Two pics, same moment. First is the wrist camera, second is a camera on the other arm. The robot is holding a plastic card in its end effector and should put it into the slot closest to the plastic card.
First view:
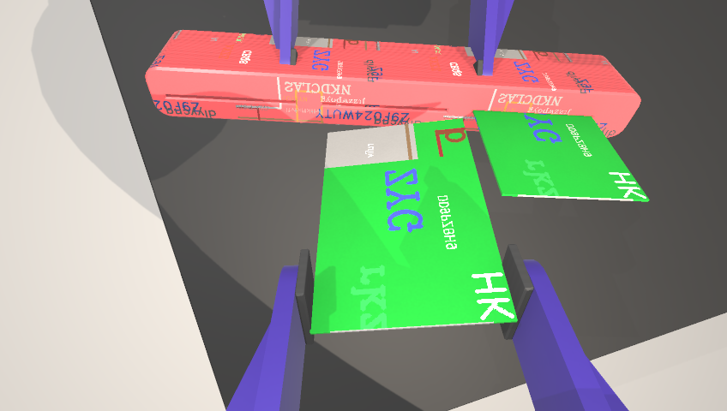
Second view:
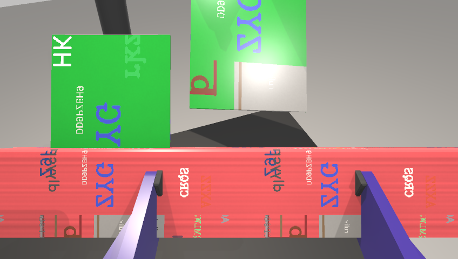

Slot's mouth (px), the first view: [385, 107]
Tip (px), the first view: [394, 126]
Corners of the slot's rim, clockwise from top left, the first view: [324, 103], [444, 109], [444, 111], [324, 105]
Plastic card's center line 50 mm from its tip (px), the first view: [402, 221]
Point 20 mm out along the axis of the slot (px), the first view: [387, 135]
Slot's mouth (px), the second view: [255, 147]
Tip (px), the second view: [250, 110]
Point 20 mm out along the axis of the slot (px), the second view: [255, 103]
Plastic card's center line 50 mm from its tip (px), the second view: [251, 1]
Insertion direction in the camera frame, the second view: [0.00, 1.00, -0.02]
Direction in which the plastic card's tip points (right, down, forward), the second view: [-0.01, 1.00, -0.04]
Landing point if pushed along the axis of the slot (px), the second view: [250, 148]
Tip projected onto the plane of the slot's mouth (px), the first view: [391, 103]

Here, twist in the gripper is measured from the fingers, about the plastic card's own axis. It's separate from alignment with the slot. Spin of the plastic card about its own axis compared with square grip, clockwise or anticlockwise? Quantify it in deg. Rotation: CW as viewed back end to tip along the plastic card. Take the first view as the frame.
Anticlockwise, 6.7°

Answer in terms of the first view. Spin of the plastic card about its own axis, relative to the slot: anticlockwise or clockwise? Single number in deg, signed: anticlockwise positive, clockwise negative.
11.4

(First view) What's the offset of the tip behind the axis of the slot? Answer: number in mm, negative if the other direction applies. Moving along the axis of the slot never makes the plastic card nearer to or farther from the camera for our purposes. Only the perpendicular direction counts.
-2

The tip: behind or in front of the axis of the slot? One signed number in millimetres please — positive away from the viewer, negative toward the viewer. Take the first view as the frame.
-2

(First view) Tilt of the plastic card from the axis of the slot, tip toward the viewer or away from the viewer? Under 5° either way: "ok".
ok

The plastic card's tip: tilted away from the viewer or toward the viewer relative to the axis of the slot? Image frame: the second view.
Toward
